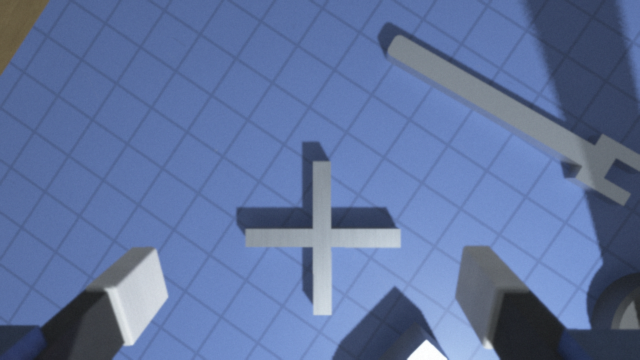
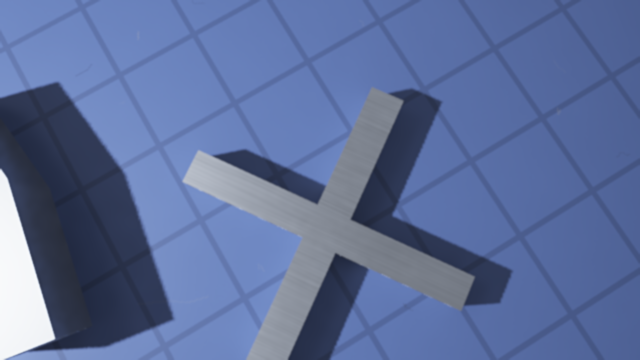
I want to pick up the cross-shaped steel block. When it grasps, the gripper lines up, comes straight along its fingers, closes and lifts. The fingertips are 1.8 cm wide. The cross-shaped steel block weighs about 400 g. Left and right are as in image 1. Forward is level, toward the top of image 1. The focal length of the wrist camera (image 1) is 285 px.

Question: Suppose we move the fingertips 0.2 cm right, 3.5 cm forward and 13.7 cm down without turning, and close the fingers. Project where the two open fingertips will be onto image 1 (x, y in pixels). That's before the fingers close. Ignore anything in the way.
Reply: [264, 177] and [384, 175]

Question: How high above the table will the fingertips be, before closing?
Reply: 2.1 cm

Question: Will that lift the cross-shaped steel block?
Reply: No.

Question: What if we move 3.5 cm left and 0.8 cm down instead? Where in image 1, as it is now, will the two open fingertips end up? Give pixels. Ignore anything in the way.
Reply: [82, 264] and [347, 263]

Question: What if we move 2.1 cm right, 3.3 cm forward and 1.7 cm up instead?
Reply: [202, 173] and [568, 168]

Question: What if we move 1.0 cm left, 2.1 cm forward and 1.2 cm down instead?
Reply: [155, 206] and [414, 204]

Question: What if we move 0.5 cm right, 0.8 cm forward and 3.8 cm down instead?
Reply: [221, 229] and [432, 227]

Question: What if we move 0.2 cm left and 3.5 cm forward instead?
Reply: [157, 169] and [451, 165]

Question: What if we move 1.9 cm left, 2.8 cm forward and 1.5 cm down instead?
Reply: [138, 188] and [390, 185]
